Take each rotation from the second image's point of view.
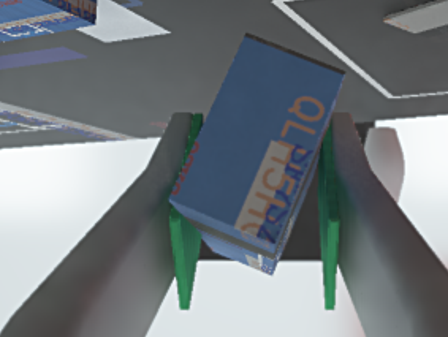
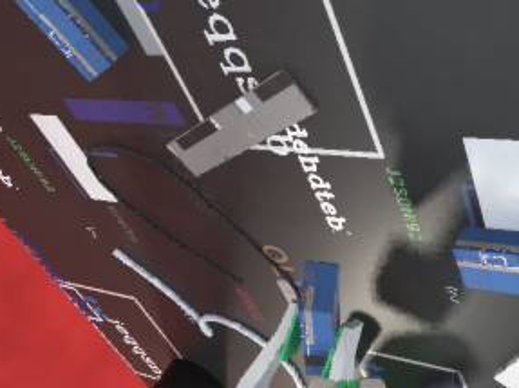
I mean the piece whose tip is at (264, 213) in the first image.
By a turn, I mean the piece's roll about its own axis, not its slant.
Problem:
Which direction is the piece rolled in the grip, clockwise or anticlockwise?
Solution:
anticlockwise
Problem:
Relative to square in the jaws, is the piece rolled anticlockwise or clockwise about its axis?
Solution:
anticlockwise
